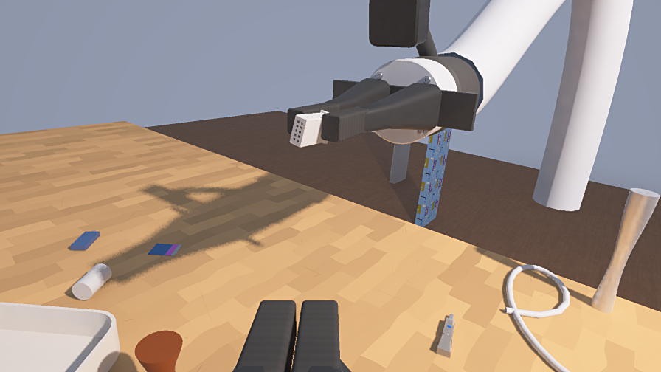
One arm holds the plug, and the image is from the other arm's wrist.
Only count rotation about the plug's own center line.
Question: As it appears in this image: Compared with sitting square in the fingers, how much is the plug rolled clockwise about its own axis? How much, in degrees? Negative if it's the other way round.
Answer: +12.2
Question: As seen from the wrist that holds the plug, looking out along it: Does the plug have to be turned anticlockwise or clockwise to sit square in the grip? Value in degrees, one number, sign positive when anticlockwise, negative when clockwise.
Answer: -12.2
